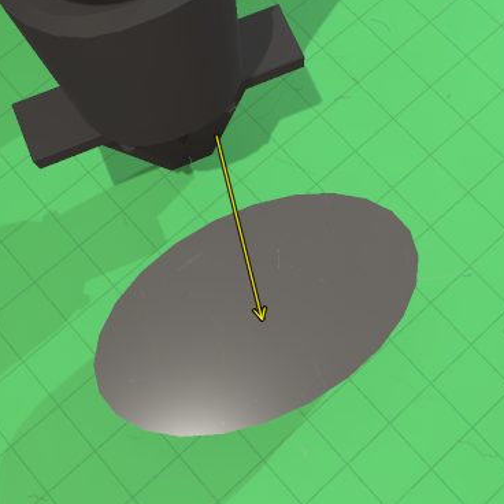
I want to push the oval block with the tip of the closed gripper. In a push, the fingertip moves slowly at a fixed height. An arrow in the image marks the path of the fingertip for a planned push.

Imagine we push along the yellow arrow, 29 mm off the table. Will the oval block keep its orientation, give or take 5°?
Yes.
